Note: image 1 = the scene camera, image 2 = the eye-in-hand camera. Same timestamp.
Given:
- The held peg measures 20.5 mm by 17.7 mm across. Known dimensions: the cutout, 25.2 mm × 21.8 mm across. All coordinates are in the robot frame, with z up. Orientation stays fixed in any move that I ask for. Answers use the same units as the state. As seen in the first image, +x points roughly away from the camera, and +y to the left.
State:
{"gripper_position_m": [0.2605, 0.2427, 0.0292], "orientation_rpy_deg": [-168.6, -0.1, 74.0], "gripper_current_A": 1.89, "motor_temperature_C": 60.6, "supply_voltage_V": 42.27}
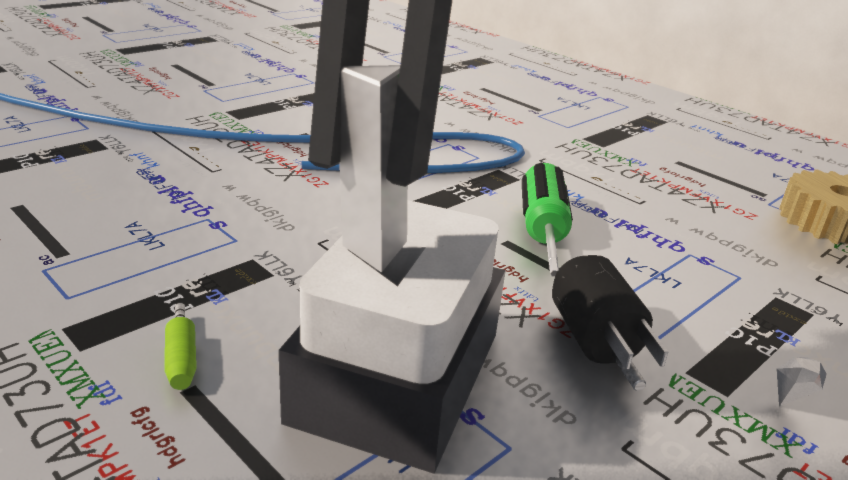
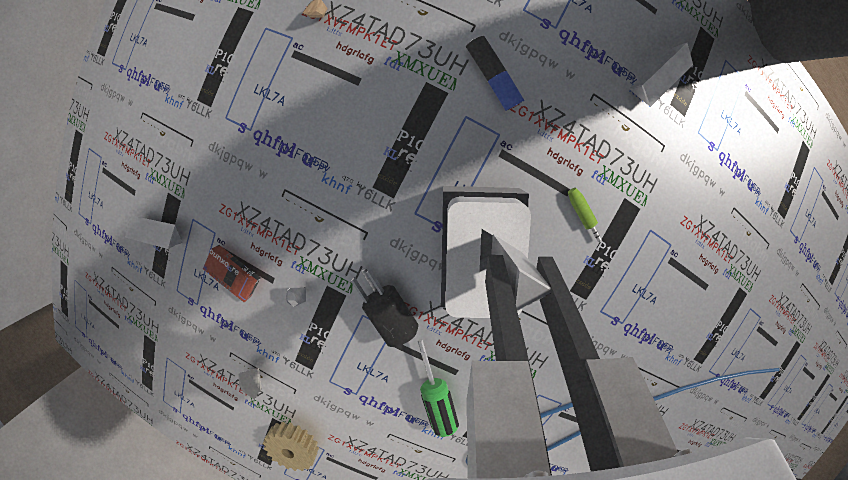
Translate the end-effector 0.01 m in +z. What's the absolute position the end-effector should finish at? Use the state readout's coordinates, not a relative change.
[0.2605, 0.2427, 0.0392]
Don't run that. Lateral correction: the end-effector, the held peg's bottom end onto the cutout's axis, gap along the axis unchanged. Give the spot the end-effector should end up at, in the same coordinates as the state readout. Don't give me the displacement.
[0.2592, 0.2384, 0.0292]
